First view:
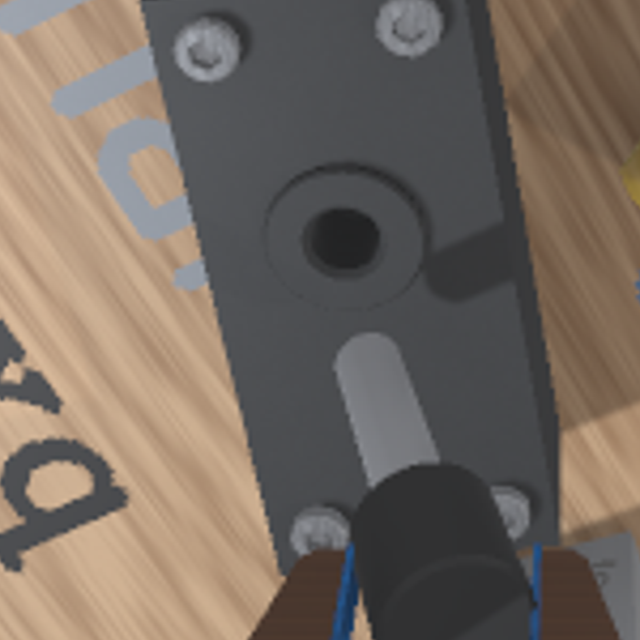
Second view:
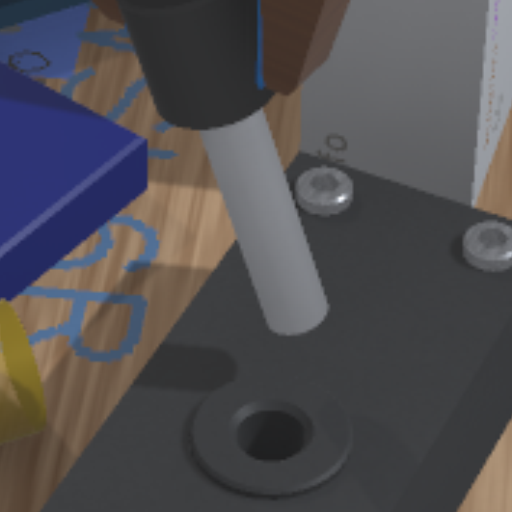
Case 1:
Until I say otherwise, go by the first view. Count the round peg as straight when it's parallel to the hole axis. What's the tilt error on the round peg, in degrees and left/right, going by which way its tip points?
14° left
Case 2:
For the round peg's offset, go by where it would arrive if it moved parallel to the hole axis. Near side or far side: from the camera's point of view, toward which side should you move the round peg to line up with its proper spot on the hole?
Near side
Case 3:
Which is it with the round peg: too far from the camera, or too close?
Too far from the camera, 8.0 mm.
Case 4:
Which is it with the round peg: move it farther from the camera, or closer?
Move it closer to the camera, 8.0 mm.
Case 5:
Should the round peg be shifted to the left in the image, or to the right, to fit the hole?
It should be shifted to the left.
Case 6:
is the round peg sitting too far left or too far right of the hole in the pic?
too far right
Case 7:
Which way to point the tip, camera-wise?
Toward the camera.
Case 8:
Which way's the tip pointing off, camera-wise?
Away from the camera.
